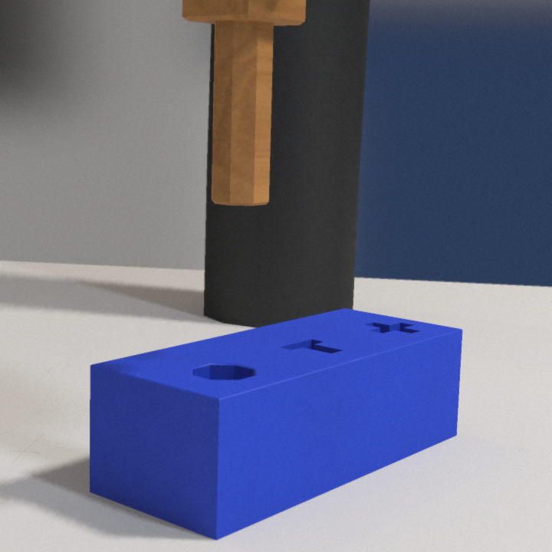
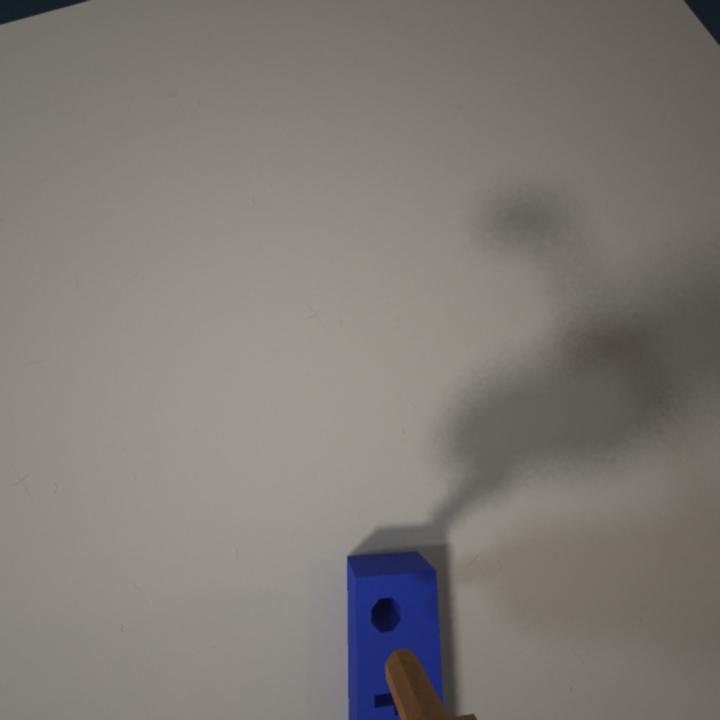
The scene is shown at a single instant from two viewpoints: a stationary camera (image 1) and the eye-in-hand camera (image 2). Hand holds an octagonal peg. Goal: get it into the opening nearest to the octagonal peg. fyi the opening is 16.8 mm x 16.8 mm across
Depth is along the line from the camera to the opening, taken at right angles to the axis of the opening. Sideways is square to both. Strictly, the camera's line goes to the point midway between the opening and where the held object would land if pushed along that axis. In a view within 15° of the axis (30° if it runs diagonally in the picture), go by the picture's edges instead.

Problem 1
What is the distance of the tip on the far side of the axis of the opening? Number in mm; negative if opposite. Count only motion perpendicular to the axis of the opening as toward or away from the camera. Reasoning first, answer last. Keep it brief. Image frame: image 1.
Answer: Image 1: tip at (239, 203), opening at (223, 371)
Image 2: tip at (401, 666), opening at (386, 614)
Let g be the gap along the axis, d the offset away from image 1's camera, and s the offset to the right in image 1
s ≈ 3.3 mm
In image 1 it looks 43.7 mm out along the axis: 0.97 g + 0.25 d = 43.7
In image 2 it looks 19.0 mm out along the axis: 0.45 g + 0.86 d + 0.23 s = 19.0
Solving: g = 45.8 mm, d = -2.7 mm
=> -2.7

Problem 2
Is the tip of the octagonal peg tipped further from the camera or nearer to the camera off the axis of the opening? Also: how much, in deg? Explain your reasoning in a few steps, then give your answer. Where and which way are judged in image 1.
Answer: If it were straight, the octagonal peg would be seen about 85° from end-on
It's seen about 85° from end-on
Its back end leans 85 - 85 = 0°
=> 0 deg

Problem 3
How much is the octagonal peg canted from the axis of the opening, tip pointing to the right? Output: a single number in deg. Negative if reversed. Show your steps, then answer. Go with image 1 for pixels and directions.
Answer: Tip at (239, 203)
30 mm back along its center line: (242, 86)
If it were straight, that would be at (242, 86)
The difference has a component of 0.0 px to the left
At about 3.91 px/mm, that's 0.0 / 3.91 = 0.0 mm
Its back end leans asin(0.0 / 30) = 0° that way
=> 0
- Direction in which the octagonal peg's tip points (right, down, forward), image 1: [-0.03, 0.99, 0.16]
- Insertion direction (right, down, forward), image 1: [-0.03, 0.99, 0.16]
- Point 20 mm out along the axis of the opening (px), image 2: (395, 633)
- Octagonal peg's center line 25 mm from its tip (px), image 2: (420, 708)
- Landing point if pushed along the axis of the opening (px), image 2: (378, 615)
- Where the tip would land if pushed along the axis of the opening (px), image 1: (236, 374)

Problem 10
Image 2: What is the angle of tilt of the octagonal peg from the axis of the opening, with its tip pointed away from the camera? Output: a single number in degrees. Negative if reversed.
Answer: 0

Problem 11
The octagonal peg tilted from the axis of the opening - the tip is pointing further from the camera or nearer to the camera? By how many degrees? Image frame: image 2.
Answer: 0 deg
